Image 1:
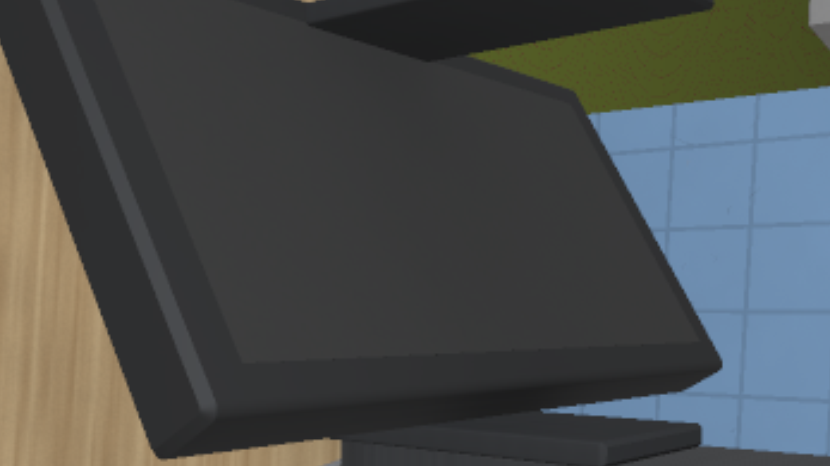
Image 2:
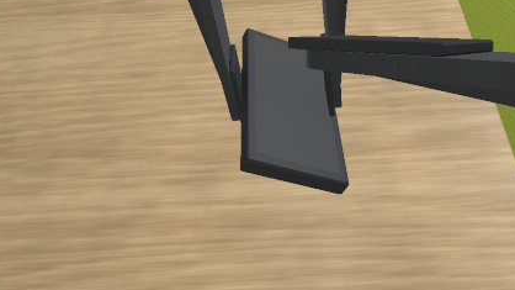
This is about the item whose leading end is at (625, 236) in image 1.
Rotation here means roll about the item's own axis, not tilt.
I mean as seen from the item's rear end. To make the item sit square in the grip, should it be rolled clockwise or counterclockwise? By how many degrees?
clockwise, 31 degrees
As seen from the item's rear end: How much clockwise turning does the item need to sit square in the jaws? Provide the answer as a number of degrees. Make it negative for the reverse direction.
31
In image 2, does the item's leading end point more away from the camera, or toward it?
toward
